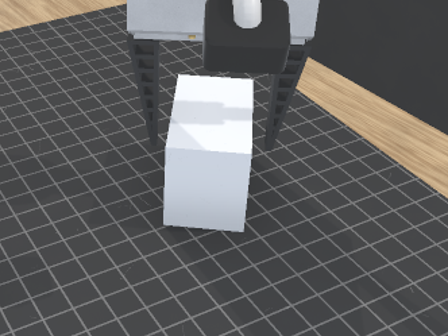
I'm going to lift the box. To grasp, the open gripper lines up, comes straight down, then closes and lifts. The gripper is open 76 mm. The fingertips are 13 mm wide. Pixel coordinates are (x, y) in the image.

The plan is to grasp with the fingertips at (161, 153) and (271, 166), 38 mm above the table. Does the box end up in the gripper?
Yes
